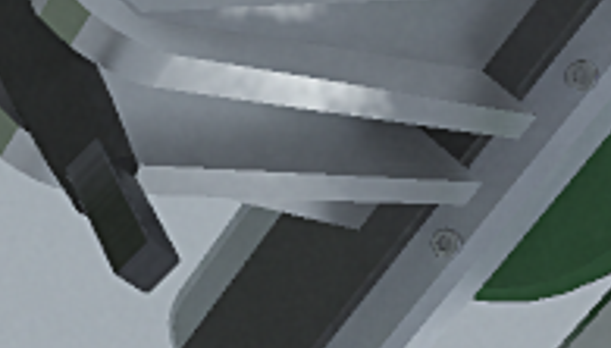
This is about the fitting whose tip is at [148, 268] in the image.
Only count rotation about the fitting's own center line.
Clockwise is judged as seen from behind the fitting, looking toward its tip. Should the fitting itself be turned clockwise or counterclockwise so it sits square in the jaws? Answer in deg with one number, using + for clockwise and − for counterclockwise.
13
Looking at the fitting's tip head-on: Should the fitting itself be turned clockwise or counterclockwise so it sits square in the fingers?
counterclockwise
